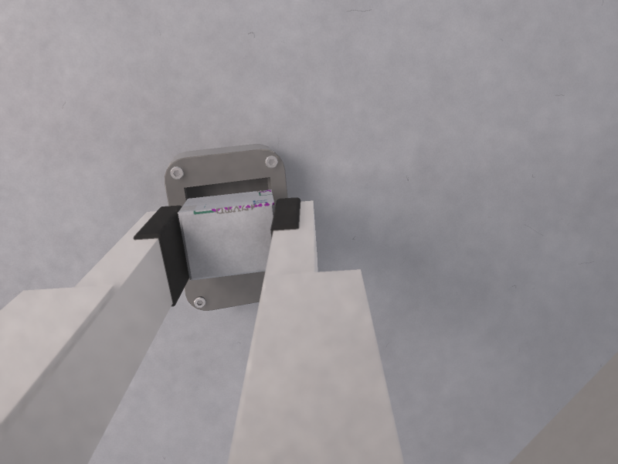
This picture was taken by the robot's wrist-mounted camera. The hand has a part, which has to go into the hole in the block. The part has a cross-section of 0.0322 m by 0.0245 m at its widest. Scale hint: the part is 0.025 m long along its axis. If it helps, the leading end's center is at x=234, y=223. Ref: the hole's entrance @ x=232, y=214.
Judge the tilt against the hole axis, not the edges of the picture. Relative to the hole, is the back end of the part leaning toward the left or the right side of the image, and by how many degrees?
Toward the left side, 5.4 degrees
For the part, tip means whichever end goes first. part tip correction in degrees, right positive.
-5.4
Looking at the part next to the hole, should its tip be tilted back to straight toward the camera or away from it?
Its tip should be tilted back toward the camera.
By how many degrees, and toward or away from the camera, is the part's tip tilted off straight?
3.0 degrees, away from the camera.
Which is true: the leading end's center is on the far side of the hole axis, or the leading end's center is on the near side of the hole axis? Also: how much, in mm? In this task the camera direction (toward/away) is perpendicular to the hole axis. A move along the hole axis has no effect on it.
1.7 mm to the far side
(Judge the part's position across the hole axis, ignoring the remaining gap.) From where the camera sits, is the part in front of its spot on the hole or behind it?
behind
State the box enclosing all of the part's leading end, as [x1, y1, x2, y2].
[190, 191, 275, 255]
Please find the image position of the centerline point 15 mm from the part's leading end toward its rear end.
x=232, y=234
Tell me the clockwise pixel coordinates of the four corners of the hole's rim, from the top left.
x=183, y=187, x=270, y=177, x=277, y=238, x=194, y=251
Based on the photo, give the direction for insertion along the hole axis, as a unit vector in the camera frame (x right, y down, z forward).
[-0.22, -0.30, 0.93]
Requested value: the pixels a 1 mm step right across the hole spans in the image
2.4
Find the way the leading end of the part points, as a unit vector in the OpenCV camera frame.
[-0.12, -0.27, 0.96]
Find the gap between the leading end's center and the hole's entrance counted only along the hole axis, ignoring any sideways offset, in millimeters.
8.4
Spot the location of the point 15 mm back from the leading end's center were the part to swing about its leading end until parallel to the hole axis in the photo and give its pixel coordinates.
x=236, y=235
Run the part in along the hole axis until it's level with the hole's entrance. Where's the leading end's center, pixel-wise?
x=232, y=218
